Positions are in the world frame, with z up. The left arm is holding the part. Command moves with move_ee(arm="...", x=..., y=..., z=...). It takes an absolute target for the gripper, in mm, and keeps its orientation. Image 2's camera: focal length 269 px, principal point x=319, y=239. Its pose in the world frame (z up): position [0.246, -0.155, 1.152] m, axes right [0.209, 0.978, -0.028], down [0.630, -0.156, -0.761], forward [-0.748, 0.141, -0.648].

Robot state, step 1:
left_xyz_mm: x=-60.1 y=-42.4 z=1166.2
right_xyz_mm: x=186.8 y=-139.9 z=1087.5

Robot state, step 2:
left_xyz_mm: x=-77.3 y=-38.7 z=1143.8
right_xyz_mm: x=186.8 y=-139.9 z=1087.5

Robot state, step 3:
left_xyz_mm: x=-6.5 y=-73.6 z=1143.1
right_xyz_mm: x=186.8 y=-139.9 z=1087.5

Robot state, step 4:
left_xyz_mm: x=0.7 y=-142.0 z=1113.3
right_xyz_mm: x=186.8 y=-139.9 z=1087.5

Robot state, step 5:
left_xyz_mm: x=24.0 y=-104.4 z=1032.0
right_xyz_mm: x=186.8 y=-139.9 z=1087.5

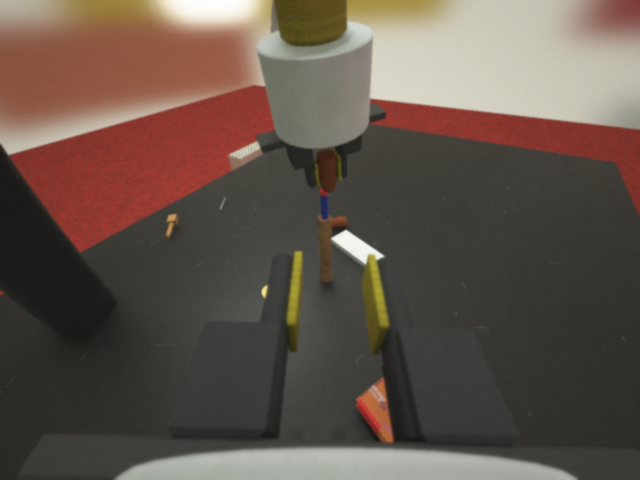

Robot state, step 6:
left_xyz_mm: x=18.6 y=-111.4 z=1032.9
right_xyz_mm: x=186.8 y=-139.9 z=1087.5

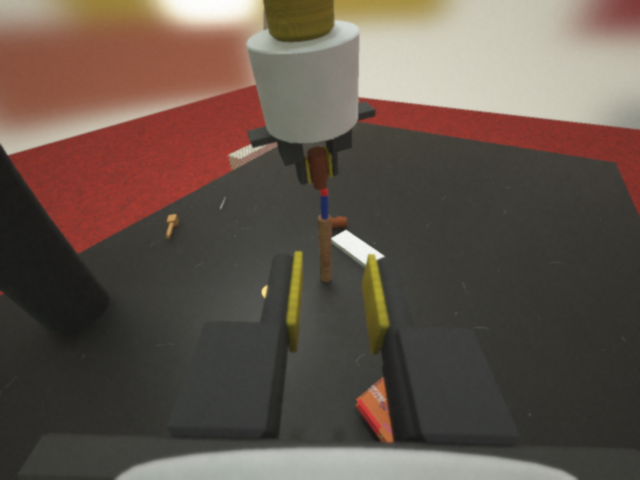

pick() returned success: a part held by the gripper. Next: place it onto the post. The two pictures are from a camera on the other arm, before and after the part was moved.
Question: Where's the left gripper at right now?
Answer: x=18.6 y=-111.4 z=1032.9
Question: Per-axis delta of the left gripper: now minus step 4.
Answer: x=17.9 y=30.6 z=-80.4
